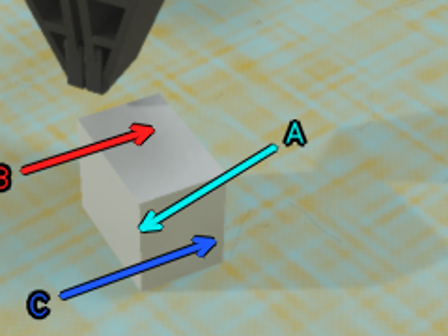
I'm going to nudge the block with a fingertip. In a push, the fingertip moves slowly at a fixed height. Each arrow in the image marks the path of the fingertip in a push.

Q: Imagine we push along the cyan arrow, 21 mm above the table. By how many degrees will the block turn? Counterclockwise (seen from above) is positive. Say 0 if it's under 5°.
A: -56
